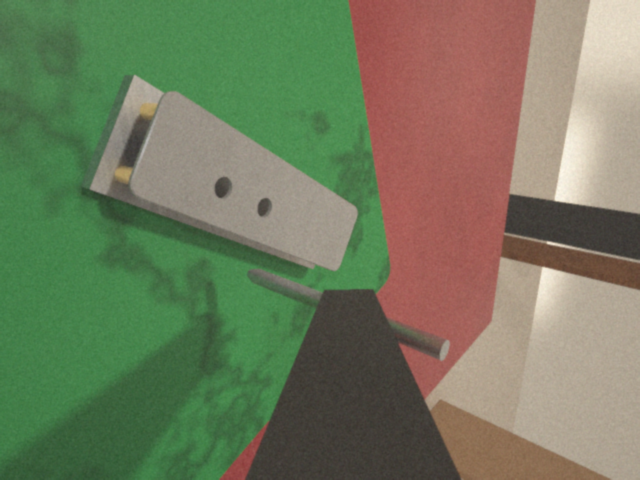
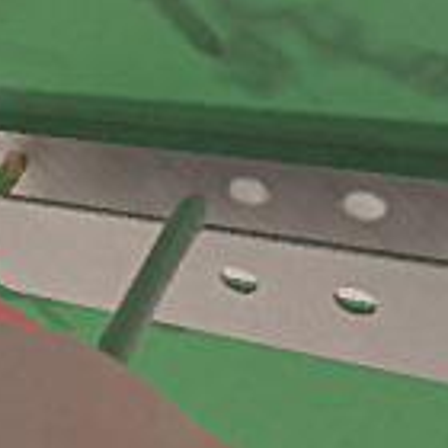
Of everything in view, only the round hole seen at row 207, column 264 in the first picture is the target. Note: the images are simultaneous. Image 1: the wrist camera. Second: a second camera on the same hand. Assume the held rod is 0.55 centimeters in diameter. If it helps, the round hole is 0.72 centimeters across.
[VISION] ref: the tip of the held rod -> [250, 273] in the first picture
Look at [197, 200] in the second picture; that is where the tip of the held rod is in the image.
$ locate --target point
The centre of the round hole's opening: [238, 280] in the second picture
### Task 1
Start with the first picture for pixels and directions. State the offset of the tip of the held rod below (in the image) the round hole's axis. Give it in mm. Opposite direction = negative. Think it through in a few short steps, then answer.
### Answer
Tip at [250, 273], round hole at [264, 207]
Gap along the axis ≈ 3.0 mm
Pushed straight in, it lands at [244, 271]
Its miss has a component of 66.9 px down in the image
Scale that way ≈ 2.81 px/mm
Offset = 66.9 / 2.81 = 23.8 mm
Final answer: 23.8
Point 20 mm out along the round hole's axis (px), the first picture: [306, 218]
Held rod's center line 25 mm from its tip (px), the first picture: [303, 294]
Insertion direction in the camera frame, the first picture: [-0.77, -0.22, 0.60]
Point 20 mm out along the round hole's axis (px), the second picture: [192, 368]
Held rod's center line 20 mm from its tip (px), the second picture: [145, 293]
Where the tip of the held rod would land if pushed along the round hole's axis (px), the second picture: [205, 187]
